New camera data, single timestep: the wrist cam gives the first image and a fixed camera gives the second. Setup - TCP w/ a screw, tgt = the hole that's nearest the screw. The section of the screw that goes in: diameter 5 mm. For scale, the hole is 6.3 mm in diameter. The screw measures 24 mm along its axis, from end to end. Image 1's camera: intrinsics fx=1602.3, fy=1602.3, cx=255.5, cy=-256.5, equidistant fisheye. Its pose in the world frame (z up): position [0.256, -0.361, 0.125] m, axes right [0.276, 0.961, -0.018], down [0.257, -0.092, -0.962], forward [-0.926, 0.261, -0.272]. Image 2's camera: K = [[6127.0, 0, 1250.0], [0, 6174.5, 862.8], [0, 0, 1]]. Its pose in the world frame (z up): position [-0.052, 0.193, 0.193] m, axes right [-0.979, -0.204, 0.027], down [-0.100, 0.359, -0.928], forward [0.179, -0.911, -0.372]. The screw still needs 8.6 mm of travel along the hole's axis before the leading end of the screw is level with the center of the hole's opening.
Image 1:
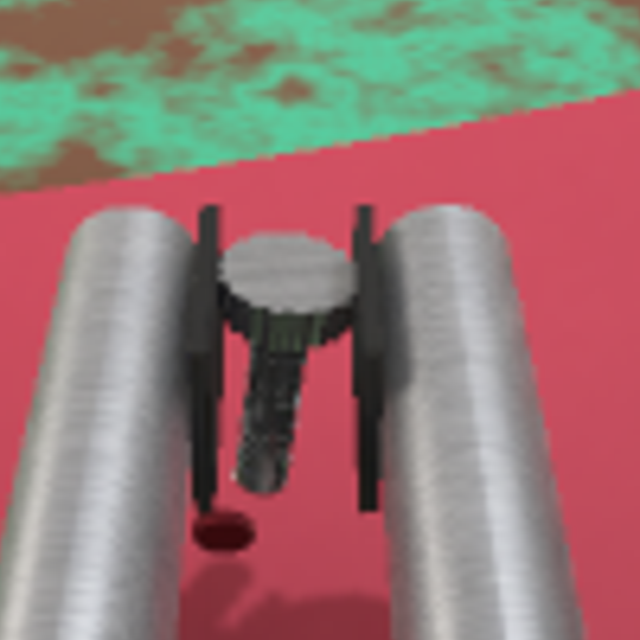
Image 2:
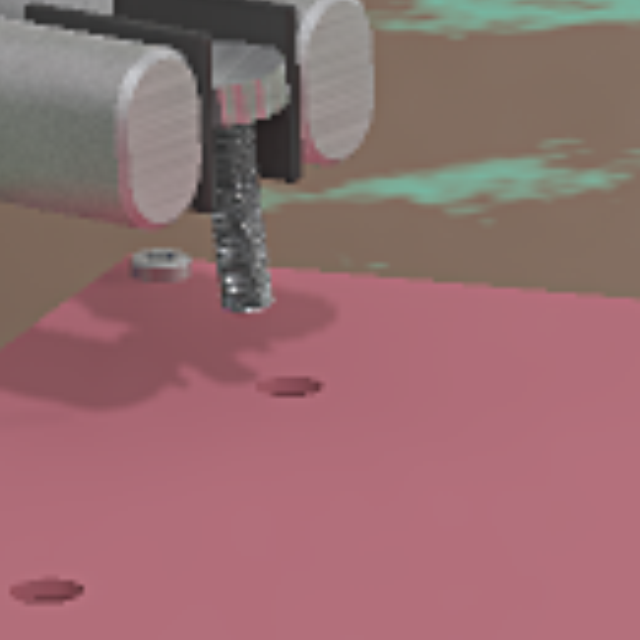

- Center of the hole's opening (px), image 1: [224, 531]
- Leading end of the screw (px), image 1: [260, 479]
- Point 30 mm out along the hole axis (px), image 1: [213, 279]
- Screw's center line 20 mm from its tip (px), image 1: [284, 307]
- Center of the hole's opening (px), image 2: [289, 386]
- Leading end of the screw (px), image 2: [247, 304]
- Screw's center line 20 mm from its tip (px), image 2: [223, 102]
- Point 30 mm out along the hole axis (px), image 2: [279, 76]
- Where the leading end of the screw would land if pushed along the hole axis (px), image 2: [250, 393]
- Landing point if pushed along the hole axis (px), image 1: [262, 545]
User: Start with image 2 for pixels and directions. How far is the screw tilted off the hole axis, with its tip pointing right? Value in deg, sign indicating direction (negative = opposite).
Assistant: 4
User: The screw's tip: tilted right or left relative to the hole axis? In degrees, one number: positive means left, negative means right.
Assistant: -4
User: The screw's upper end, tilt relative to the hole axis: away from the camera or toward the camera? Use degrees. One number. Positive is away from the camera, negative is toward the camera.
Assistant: -5
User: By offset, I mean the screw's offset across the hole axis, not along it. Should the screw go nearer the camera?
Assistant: No
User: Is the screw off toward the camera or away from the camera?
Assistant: toward the camera
